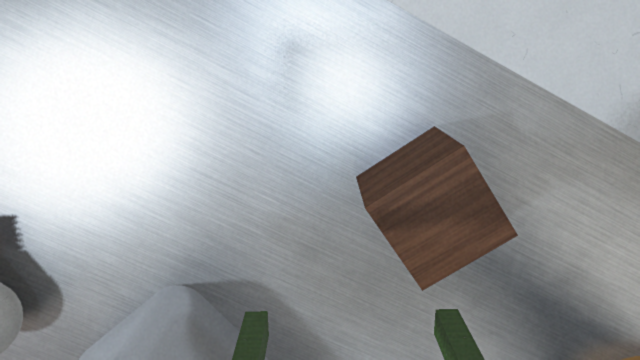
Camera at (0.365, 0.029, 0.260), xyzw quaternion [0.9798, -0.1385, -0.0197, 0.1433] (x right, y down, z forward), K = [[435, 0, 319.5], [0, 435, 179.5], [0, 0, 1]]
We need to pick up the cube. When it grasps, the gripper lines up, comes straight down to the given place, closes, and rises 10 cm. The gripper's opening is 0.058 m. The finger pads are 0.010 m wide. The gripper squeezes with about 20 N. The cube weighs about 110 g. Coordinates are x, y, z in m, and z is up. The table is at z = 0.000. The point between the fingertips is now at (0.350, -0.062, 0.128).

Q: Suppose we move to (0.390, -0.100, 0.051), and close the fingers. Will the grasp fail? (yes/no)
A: yes
